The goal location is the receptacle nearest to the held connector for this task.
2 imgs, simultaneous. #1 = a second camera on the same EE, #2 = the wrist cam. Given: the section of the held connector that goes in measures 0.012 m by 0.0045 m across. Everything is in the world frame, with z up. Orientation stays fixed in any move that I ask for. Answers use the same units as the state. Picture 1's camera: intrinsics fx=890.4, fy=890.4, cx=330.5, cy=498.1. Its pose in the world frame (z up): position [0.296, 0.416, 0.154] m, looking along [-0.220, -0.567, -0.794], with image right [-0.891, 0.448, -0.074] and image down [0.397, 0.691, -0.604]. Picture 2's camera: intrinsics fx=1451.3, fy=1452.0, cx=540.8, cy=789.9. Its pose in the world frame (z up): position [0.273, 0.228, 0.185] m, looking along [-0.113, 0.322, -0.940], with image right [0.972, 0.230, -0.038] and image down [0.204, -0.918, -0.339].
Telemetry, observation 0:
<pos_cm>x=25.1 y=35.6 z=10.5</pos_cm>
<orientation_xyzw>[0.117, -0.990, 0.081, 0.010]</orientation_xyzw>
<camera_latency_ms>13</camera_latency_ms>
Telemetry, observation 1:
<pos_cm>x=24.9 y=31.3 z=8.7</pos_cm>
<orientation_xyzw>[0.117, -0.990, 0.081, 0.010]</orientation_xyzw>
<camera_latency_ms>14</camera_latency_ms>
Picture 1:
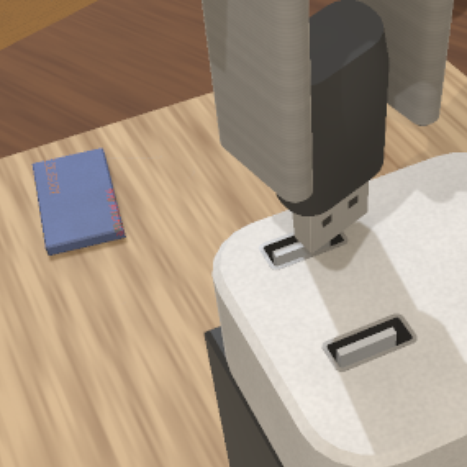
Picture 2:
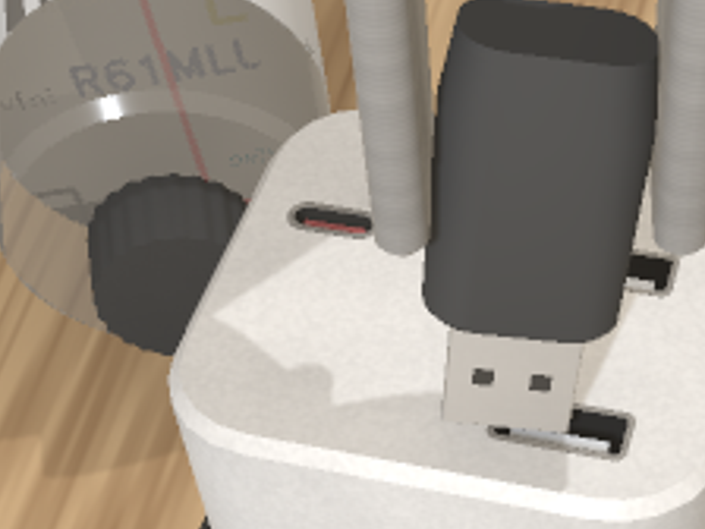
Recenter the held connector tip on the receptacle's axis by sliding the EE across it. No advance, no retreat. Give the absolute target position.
x=25.4 y=31.4 z=8.7
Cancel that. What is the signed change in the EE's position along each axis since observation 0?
x=-0.2 y=-4.3 z=-1.8
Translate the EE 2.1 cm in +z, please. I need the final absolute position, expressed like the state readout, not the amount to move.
x=24.9 y=31.3 z=10.8
